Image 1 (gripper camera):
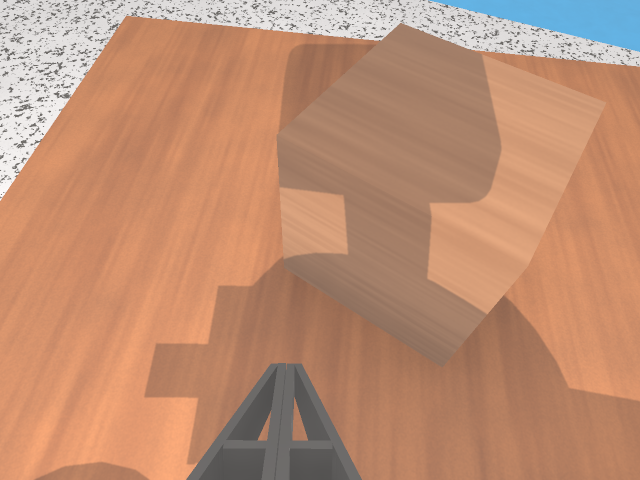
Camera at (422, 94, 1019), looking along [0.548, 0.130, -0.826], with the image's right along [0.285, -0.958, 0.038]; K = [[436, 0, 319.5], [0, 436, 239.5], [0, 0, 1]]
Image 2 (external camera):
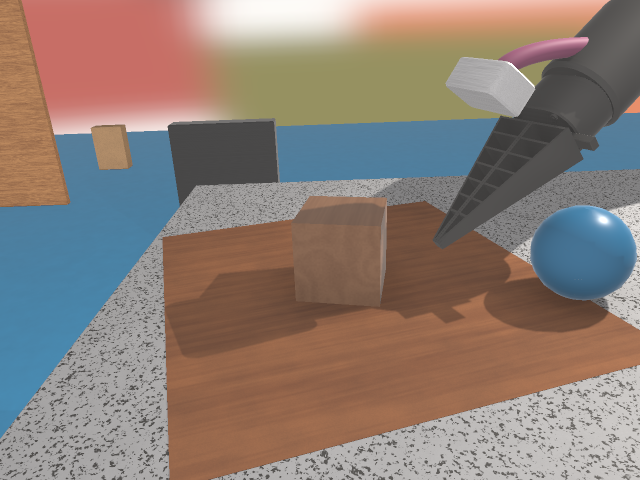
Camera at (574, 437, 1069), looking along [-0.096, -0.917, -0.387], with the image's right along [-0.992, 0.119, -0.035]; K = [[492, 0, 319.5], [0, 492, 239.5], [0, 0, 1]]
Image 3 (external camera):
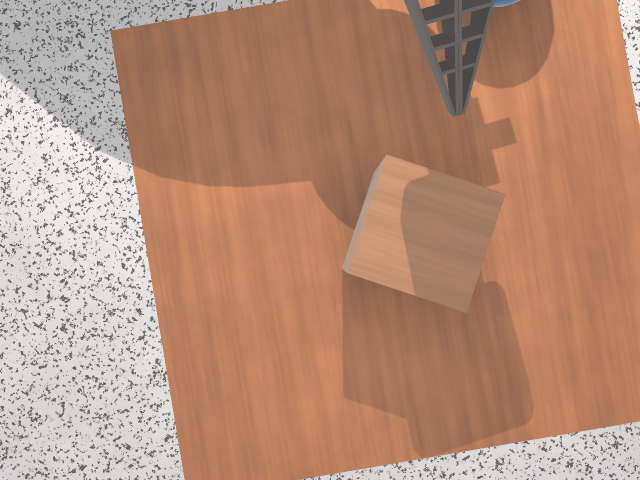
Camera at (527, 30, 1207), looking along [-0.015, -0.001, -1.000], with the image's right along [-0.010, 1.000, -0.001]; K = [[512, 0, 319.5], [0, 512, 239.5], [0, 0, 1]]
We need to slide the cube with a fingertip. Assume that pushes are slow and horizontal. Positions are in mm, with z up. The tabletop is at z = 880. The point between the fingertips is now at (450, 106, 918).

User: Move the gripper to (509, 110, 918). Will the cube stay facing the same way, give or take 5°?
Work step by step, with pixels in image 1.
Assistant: The push goes from (286, 378) to (337, 187).
In image 1, it goes mostly up.
The center of mass is at (421, 197). Projected to the push's height, it's at (426, 184).
The push's line passes left of the center of mass.
Pushing up, left of the center of mass, turns it clockwise.
Answer: No

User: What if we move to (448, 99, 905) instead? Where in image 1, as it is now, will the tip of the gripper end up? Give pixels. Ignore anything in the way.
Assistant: (312, 408)
